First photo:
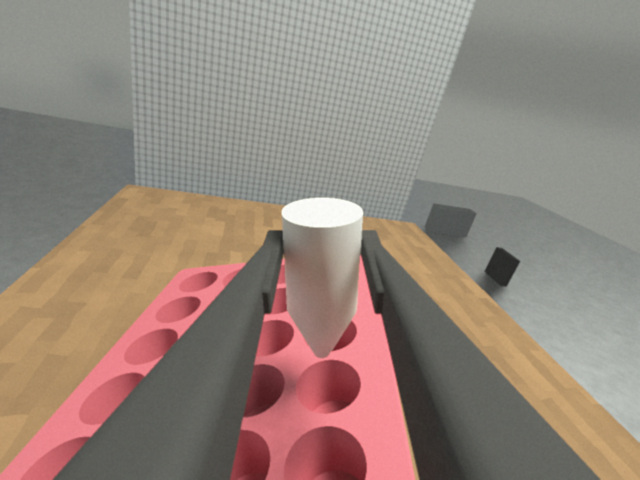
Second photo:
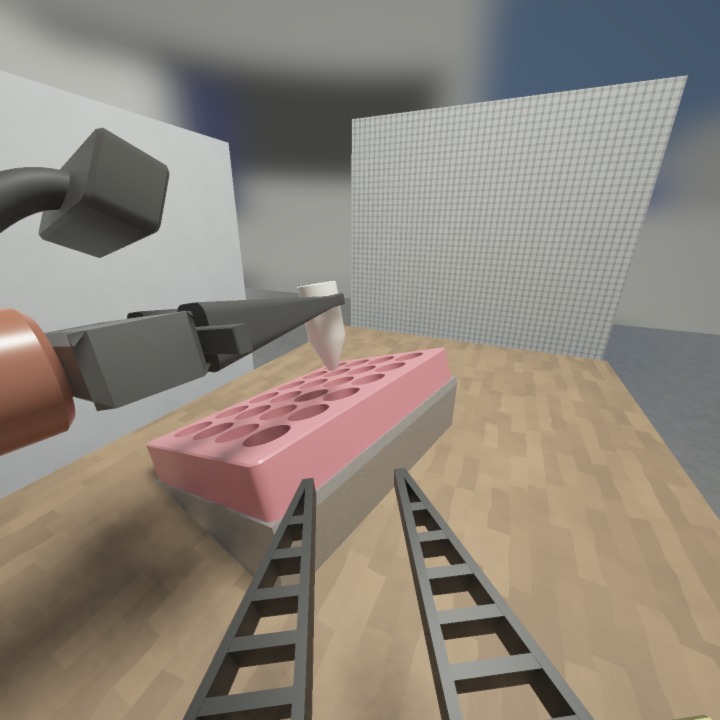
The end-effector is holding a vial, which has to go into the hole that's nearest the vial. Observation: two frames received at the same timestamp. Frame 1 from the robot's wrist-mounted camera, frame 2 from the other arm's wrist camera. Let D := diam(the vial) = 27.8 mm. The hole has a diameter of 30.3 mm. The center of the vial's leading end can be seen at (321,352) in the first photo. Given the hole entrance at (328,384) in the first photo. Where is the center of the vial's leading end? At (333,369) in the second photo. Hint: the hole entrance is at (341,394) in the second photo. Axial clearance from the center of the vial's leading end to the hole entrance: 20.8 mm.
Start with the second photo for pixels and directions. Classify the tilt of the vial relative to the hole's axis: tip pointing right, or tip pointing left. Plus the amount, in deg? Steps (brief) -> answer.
Tip at (333,369)
50 mm back along its center line: (320,304)
If it were straight, that would be at (315,306)
The difference has a component of 5.6 px right
At about 1.35 px/mm, that's 5.6 / 1.35 = 4.1 mm
Its back end leans asin(4.1 / 50) = 5° that way, so its tip points left
=> 5° left
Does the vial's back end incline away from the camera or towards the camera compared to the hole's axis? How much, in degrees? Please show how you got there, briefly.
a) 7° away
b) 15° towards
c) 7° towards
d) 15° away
If it were straight, the vial would be seen about 81° from end-on
It's seen about 74° from end-on
Its back end leans 81 - 74 = 7° towards the camera, so its tip points away from the camera
=> c
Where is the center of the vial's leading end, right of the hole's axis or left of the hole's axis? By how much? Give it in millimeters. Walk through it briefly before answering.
Tip at (333,369), hole at (341,394)
Gap along the axis ≈ 20.8 mm
Pushed straight in, it lands at (340,394)
Its miss has a component of 1.3 px left
Scale that way ≈ 1.28 px/mm
Offset = 1.3 / 1.28 = 1.0 mm
=> 1.0 mm left
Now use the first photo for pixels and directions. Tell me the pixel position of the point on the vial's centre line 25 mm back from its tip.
(321,305)
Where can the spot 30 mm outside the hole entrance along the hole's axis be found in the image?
(319,333)
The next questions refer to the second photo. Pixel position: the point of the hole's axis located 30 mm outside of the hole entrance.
(331,357)
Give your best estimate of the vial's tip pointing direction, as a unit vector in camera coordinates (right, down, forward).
[0.16, 0.95, 0.26]
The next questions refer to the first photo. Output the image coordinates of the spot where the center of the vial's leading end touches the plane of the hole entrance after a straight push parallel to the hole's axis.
(328,386)
